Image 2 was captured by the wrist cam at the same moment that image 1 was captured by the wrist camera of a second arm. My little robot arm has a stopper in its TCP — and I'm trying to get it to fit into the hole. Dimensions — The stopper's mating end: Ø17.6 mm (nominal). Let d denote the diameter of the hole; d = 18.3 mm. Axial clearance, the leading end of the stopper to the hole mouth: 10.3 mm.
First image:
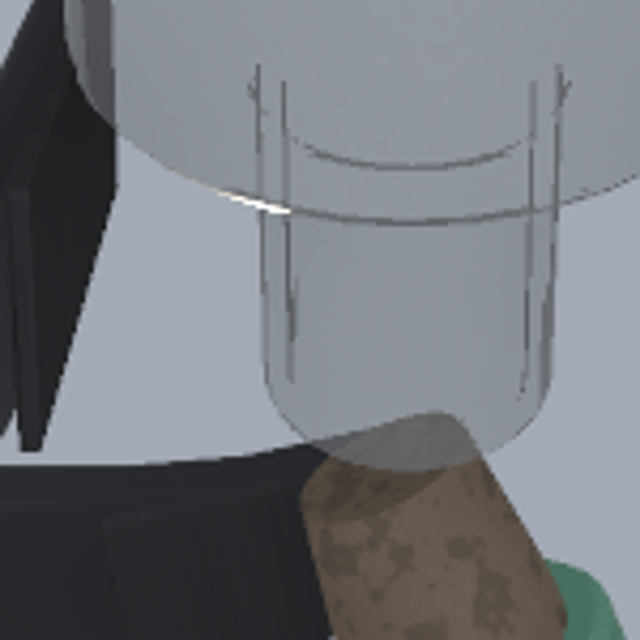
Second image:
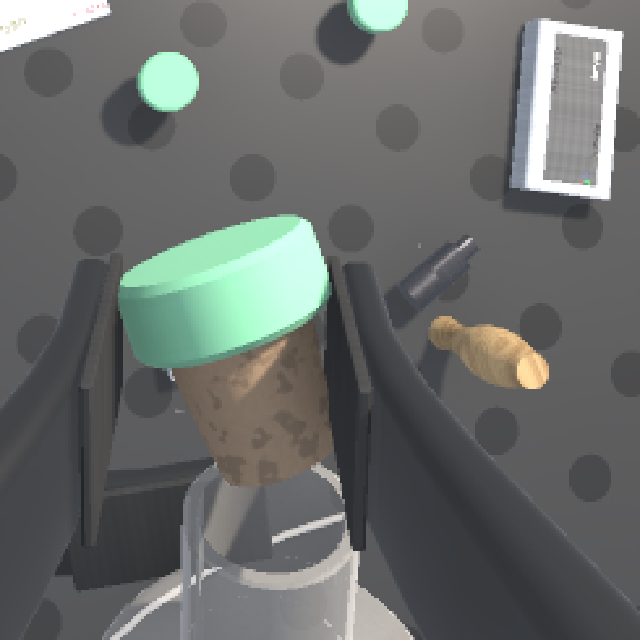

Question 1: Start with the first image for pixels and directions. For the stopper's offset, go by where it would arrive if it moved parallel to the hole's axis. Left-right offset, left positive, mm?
2 mm

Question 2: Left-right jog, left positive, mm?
-2 mm

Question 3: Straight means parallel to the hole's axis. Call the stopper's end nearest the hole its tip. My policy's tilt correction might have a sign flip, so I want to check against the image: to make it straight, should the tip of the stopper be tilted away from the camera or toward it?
The tip should be tilted toward the camera.

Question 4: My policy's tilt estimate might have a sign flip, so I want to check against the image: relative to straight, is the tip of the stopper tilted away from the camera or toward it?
The tip is tilted away from the camera.

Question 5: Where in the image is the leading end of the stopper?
(383, 465)

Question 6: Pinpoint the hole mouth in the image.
(407, 362)

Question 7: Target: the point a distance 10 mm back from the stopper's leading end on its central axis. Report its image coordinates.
(431, 582)

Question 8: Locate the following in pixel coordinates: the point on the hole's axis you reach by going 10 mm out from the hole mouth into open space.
(407, 464)

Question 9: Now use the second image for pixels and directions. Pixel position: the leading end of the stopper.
(279, 456)

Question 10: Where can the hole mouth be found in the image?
(271, 512)

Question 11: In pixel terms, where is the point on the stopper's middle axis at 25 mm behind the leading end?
(211, 254)

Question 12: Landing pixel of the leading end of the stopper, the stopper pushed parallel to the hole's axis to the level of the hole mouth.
(276, 524)

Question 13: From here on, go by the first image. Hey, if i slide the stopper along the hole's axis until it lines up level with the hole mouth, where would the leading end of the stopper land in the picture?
(382, 359)
